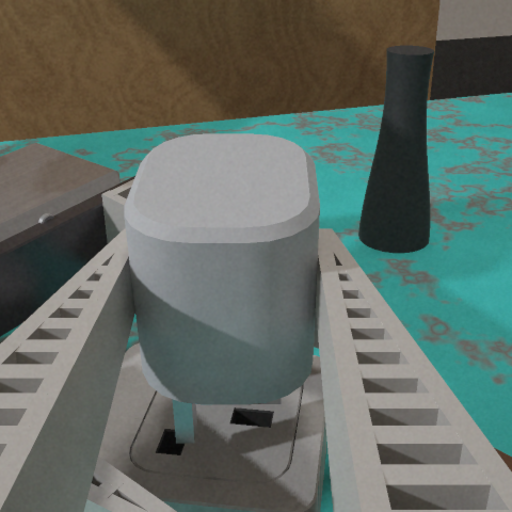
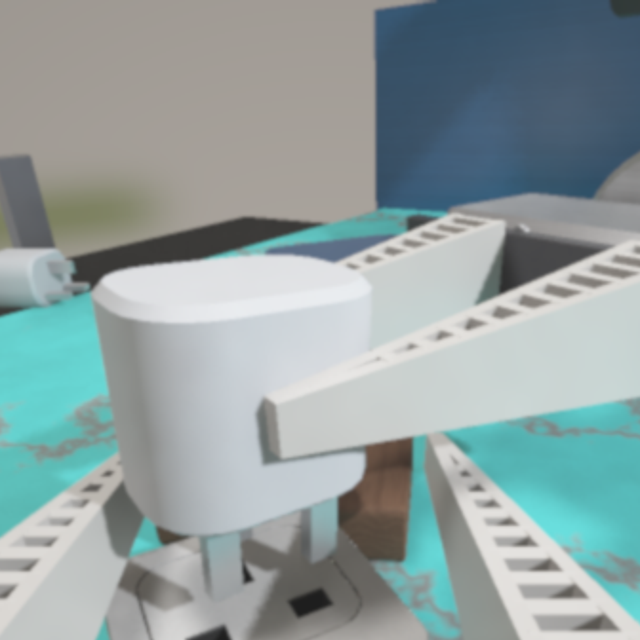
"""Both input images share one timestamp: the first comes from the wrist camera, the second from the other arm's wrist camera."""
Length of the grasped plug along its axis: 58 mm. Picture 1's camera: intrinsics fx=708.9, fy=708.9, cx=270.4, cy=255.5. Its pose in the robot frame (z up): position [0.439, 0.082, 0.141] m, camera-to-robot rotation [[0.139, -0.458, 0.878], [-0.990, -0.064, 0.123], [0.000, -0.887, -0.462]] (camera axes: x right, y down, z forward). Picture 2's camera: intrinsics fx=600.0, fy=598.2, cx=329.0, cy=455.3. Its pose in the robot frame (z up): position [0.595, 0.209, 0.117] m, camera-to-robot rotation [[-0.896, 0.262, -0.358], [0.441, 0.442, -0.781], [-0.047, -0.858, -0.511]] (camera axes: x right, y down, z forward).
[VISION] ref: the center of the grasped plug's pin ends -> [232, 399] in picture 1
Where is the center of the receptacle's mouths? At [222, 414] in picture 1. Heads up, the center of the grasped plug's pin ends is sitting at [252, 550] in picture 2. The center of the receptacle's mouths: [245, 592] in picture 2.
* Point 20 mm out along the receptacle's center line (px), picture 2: [234, 518]

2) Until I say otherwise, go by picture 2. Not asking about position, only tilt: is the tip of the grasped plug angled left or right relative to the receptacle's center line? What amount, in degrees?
Left, 4 deg

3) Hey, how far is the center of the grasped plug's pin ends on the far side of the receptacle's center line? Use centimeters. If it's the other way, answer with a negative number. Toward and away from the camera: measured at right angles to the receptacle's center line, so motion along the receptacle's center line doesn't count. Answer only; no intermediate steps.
0.42
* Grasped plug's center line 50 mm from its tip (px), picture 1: [226, 211]
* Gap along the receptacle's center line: 0.78 cm
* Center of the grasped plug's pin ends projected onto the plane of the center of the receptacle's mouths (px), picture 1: [233, 425]

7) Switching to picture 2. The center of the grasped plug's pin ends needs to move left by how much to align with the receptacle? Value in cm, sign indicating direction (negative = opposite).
0.27

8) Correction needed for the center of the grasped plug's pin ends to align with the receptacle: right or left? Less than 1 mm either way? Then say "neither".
Left
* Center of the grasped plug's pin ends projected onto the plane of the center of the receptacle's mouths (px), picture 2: [256, 577]

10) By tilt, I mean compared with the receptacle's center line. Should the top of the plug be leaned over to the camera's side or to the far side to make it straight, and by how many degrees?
To the camera's side, 2 degrees.

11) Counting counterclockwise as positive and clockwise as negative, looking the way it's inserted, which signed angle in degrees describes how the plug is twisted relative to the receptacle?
8°
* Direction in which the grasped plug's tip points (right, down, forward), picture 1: [0.00, 0.85, 0.52]
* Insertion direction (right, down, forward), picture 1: [0.00, 0.89, 0.46]
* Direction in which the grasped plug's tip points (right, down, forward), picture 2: [-0.01, 0.88, 0.47]
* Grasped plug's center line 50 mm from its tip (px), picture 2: [237, 322]
